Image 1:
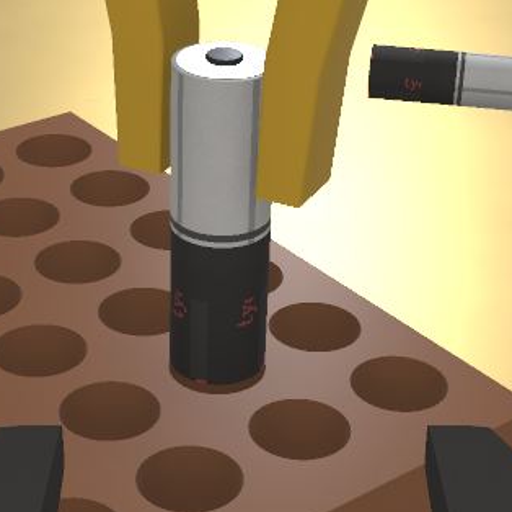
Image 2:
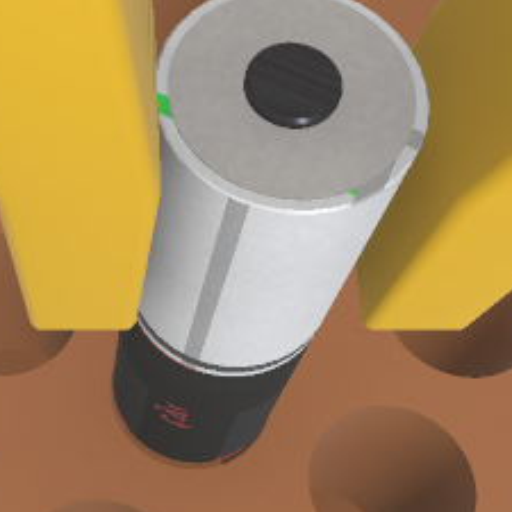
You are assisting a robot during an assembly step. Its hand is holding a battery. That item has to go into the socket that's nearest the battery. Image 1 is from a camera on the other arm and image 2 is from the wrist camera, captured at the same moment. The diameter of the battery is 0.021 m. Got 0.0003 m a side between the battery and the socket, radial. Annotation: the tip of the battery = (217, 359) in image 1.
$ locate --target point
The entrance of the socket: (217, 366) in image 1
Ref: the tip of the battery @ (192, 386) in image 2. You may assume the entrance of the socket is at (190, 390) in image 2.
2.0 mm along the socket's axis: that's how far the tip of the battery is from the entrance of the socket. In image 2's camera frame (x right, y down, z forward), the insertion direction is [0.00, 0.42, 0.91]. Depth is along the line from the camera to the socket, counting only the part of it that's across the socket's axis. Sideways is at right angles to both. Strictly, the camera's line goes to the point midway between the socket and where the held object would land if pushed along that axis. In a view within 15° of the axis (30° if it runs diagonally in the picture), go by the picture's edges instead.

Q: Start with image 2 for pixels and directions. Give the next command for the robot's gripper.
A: It's lined up and straight, so guide it straight in.
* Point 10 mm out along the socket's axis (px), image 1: (218, 328)
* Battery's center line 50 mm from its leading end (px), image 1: (222, 152)
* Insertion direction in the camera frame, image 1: [-0.03, 0.85, 0.53]
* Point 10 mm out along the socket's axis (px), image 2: (198, 365)
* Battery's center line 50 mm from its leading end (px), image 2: (250, 211)
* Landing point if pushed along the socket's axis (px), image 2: (190, 390)
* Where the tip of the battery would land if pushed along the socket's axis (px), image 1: (217, 366)
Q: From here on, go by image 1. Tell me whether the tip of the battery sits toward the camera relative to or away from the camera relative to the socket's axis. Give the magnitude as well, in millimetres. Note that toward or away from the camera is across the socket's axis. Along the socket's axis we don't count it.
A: 0.0 mm
